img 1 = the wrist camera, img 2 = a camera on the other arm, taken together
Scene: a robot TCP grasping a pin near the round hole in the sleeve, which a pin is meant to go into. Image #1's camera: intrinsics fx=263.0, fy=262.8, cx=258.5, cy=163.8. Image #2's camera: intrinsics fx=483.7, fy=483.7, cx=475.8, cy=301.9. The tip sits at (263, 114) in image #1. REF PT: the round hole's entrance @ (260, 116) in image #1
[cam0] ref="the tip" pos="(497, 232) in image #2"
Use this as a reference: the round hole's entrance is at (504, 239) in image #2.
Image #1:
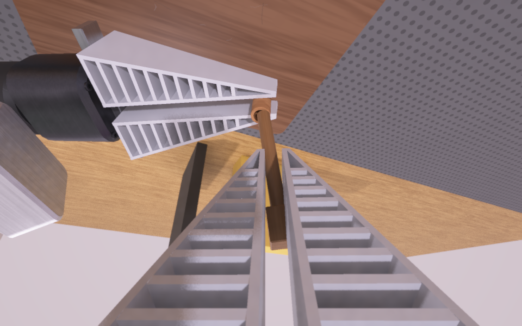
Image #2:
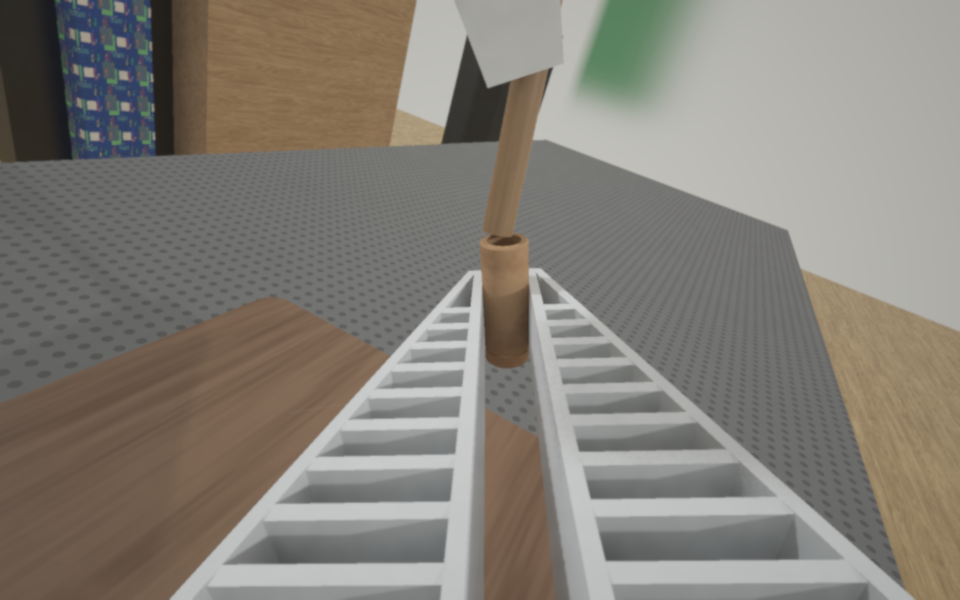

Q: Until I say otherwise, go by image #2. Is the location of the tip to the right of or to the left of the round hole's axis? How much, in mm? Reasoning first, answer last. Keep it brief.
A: Tip at (497, 232), round hole at (504, 239)
Gap along the axis ≈ 1.1 mm
Pushed straight in, it lands at (497, 237)
Its miss has a component of 6.6 px to the left
Scale that way ≈ 4.42 px/mm
Offset = 6.6 / 4.42 = 1.5 mm
Answer: left, 1.5 mm
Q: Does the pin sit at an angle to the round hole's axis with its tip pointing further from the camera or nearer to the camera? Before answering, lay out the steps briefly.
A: If it were straight, the pin would be seen about 71° from end-on
It's seen about 80° from end-on
Its back end leans 80 - 71 = 9° further from the camera, so its tip points nearer to the camera
Answer: nearer
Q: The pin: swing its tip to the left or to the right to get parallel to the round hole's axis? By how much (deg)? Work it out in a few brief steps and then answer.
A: Tip at (497, 232)
30 mm back along its center line: (525, 91)
If it were straight, that would be at (492, 88)
The difference has a component of 34.3 px to the right
At about 4.95 px/mm, that's 34.3 / 4.95 = 6.9 mm
Its back end leans asin(6.9 / 30) = 13° that way, so its tip points to the left
Answer: right, 13°
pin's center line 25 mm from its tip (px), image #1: (269, 151)
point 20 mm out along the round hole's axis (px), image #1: (258, 137)
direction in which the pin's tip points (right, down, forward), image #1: [-0.11, -0.82, 0.56]
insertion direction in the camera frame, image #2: [0.05, 0.89, 0.46]
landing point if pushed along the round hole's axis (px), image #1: (263, 113)
